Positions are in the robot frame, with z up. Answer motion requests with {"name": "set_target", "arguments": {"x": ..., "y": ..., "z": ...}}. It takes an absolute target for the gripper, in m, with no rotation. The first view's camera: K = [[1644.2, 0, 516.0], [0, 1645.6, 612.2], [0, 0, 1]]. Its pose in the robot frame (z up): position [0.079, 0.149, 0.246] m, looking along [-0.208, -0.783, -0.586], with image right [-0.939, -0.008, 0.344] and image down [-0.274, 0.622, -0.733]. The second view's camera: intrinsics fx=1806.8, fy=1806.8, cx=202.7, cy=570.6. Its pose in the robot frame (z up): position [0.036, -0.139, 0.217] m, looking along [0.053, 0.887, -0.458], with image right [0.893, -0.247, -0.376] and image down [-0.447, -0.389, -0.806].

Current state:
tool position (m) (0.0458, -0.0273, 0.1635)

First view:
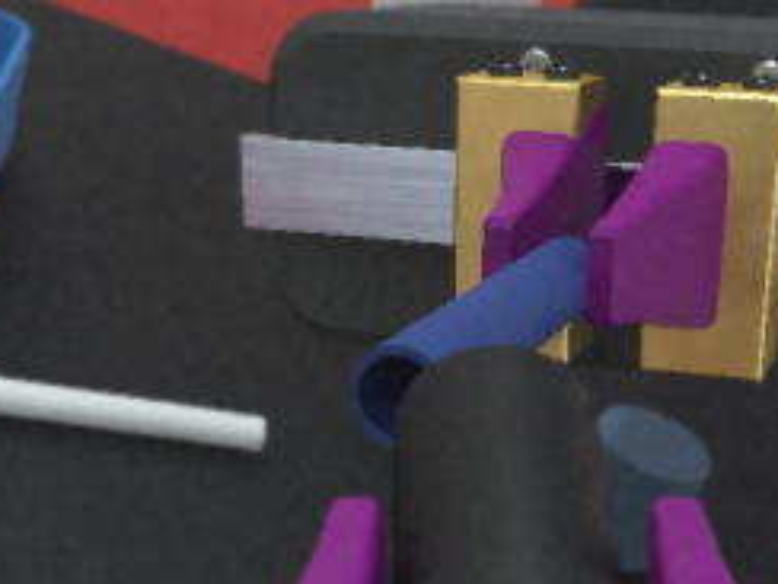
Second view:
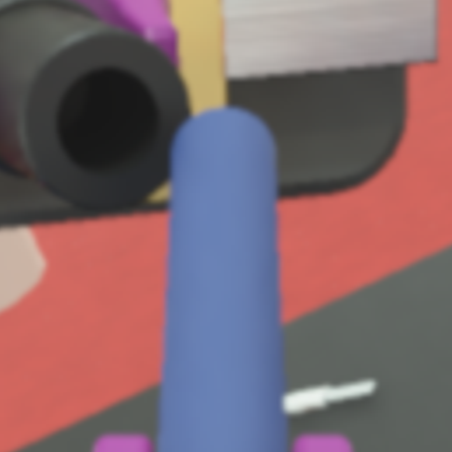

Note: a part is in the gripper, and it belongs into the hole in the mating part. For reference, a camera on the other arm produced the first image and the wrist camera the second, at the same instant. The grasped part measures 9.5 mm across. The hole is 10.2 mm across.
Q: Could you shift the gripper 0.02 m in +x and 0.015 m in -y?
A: {"name": "set_target", "arguments": {"x": 0.0658, "y": -0.0423, "z": 0.1635}}
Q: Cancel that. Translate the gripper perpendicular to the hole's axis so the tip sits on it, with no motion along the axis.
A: {"name": "set_target", "arguments": {"x": 0.0390, "y": -0.0277, "z": 0.1687}}
